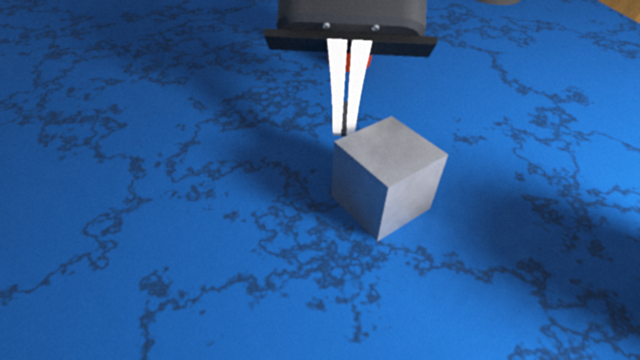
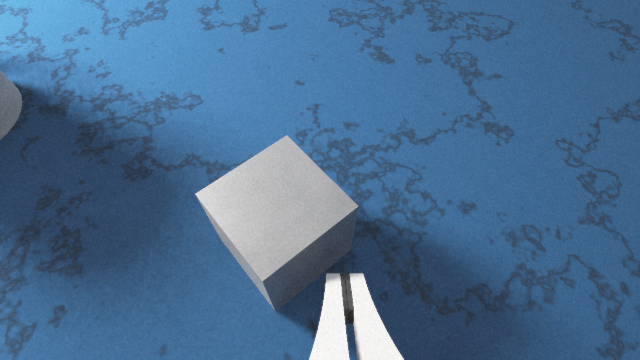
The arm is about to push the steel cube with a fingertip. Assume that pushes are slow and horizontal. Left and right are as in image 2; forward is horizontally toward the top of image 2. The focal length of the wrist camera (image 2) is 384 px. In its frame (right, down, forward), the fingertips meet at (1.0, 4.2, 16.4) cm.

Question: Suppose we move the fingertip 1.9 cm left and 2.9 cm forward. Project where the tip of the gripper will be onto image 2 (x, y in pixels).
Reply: (302, 217)

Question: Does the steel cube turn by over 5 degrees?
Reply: Yes.

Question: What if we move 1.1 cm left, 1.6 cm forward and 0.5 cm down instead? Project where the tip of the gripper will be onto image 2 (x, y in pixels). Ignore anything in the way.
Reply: (318, 248)

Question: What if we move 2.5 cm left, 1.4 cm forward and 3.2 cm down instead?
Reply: (291, 271)
